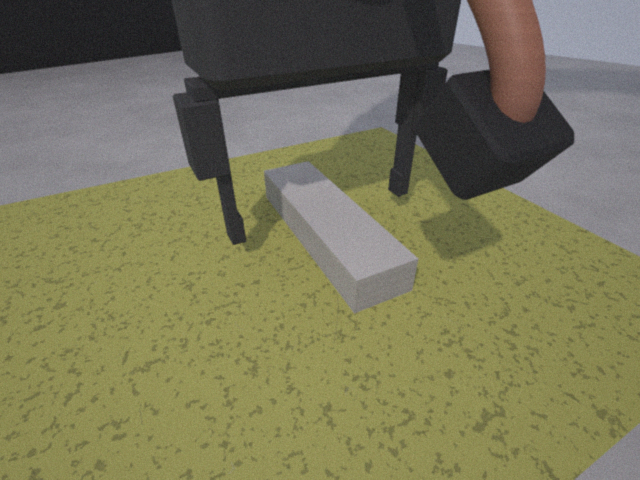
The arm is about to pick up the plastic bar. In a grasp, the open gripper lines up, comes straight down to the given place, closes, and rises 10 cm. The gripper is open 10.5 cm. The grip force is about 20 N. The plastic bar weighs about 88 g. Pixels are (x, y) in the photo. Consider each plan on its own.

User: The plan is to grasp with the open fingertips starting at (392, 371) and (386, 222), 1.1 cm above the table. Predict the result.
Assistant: It slips out as the fingers close.

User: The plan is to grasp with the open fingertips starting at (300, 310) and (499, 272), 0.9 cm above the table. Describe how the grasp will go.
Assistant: It slips out as the fingers close.

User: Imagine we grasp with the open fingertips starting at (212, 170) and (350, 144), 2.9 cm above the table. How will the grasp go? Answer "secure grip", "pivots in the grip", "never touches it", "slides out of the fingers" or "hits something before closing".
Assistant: never touches it

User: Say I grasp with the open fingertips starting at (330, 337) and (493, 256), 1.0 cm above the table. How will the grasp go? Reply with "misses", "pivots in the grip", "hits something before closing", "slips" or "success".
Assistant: misses

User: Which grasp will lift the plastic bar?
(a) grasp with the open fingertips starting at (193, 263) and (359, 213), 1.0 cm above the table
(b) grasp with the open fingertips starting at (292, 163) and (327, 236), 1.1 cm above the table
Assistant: (a)

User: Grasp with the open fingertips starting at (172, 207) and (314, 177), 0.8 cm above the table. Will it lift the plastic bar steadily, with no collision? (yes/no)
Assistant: no

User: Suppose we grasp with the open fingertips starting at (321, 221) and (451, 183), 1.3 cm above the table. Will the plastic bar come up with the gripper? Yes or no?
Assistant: No
